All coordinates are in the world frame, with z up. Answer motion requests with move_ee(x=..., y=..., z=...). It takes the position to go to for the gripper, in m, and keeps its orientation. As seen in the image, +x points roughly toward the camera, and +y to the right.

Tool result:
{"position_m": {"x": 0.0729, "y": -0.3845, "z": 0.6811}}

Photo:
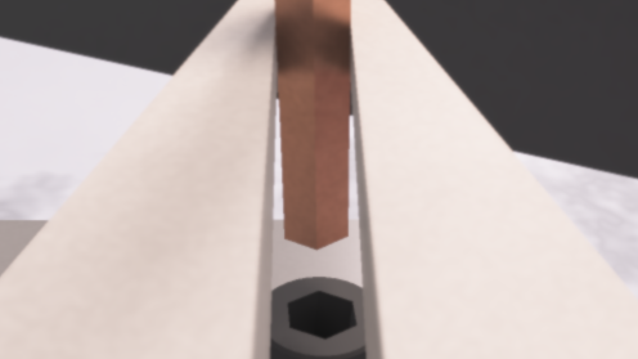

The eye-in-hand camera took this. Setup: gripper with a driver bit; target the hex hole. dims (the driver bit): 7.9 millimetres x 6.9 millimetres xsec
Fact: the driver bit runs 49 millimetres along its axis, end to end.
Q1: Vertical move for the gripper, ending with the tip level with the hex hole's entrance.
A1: move_ee(x=0.0729, y=-0.3845, z=0.6728)
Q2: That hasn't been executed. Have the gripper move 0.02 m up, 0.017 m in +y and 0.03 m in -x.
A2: move_ee(x=0.0429, y=-0.3675, z=0.7011)
